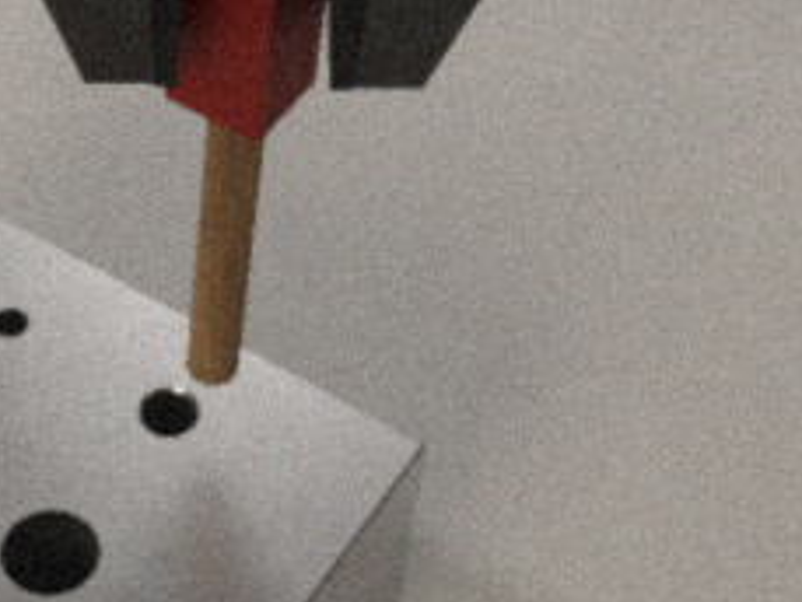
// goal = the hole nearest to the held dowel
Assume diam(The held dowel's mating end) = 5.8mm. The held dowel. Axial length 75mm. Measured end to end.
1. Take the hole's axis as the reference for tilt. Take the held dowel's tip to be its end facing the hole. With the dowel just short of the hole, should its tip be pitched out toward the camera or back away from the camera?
Back away from the camera
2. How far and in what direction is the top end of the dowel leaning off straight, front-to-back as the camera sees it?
3° away from the camera
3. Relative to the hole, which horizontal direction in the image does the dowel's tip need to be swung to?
Right
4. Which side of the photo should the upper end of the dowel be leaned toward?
The left.
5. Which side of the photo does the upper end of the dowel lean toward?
The right.
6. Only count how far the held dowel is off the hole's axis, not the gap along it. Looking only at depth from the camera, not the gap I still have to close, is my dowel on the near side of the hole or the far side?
It's on the near side.
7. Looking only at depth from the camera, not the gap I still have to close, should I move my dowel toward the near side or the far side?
Toward the far side.
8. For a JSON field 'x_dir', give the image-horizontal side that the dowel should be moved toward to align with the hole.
left
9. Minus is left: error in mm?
5 mm
